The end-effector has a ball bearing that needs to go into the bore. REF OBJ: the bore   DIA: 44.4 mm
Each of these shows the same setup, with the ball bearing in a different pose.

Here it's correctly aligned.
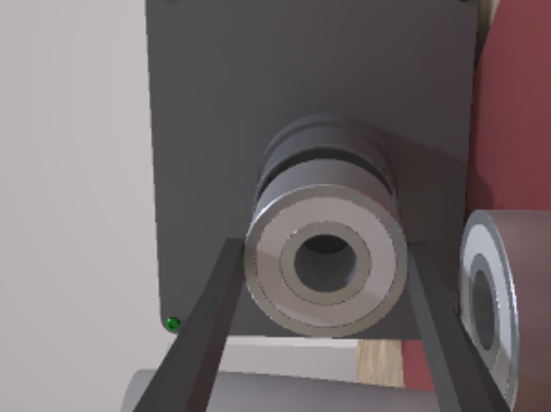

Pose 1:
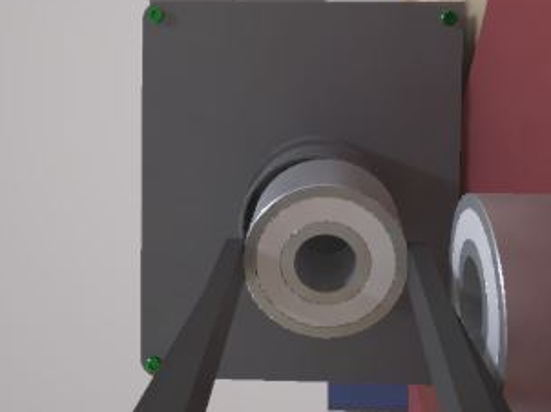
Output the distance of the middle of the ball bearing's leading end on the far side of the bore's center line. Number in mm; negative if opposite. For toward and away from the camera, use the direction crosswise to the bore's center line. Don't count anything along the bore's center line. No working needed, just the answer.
-2
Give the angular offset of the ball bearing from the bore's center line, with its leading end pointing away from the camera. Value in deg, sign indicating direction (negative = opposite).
-9.1
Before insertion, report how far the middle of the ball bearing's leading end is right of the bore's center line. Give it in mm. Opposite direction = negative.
3
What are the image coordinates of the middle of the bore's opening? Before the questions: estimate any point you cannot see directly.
[314, 229]
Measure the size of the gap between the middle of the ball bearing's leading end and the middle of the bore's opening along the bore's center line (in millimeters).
5 mm

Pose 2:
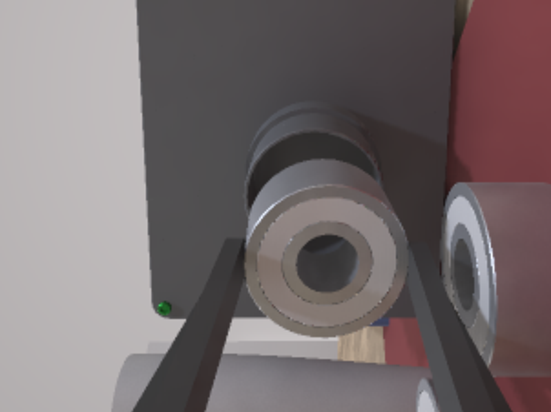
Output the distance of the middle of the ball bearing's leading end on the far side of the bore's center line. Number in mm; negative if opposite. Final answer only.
3
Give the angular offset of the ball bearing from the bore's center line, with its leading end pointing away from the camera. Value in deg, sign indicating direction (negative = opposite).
-0.3
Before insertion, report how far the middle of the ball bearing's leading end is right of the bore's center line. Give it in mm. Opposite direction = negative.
2
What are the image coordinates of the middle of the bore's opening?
[314, 196]
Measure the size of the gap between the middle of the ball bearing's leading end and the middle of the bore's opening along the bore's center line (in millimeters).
19 mm

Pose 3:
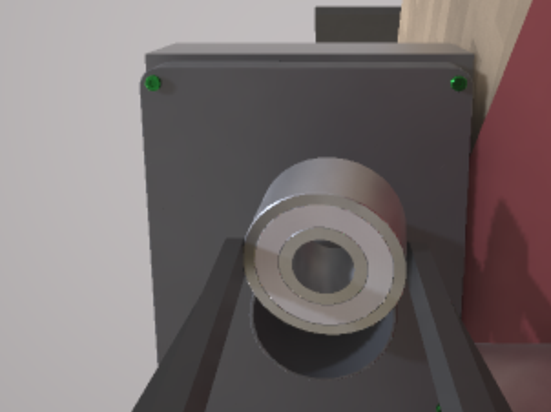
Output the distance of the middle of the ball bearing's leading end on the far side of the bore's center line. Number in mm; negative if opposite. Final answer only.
-33
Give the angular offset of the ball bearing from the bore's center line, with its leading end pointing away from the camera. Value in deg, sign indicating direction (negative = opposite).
-7.2
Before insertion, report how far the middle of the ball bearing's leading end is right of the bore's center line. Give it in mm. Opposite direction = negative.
3
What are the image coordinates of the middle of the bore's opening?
[323, 316]
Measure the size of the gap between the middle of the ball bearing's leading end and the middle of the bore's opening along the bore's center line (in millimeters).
4 mm

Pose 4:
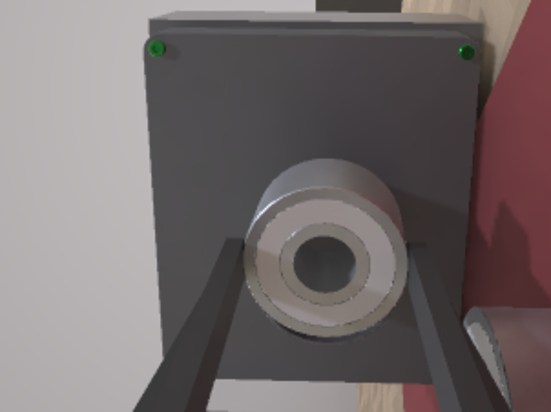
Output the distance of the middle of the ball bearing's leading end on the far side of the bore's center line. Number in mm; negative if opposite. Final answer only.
-22
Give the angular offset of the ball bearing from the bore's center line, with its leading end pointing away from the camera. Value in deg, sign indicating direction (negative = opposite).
0.2
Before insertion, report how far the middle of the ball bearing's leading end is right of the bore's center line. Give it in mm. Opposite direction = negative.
0
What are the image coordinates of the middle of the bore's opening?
[327, 282]
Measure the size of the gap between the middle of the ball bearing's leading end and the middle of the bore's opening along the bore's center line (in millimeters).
5 mm

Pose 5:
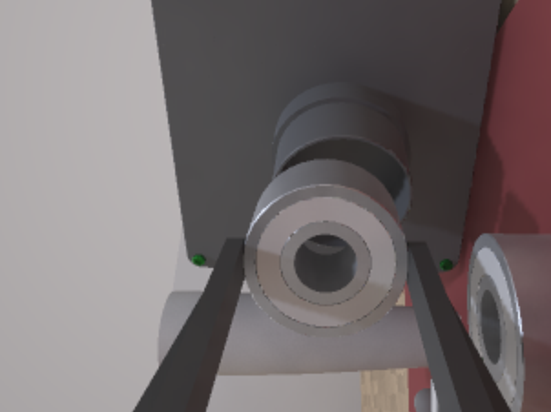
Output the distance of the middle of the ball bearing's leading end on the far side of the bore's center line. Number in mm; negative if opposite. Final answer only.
-2
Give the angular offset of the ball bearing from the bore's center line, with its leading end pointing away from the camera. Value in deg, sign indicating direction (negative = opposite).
16.2
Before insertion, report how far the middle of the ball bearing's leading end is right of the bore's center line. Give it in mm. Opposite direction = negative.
-5
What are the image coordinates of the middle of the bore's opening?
[342, 196]
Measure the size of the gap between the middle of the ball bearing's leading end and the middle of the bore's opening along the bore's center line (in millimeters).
18 mm

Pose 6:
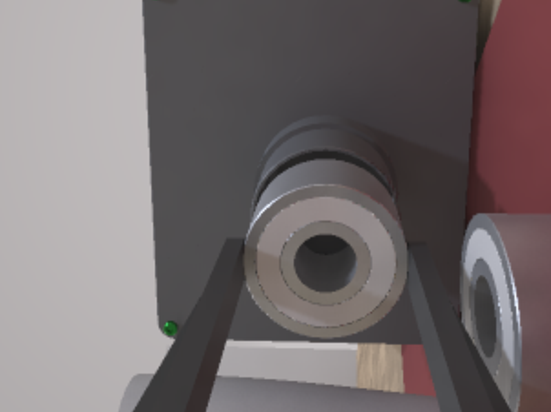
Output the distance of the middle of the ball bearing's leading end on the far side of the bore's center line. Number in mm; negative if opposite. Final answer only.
0
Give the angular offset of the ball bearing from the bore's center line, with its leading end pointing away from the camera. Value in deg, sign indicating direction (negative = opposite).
0.2
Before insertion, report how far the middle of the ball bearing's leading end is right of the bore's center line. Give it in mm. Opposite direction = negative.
0
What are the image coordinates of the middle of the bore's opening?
[325, 219]
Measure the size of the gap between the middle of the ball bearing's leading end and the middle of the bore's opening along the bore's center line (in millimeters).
7 mm
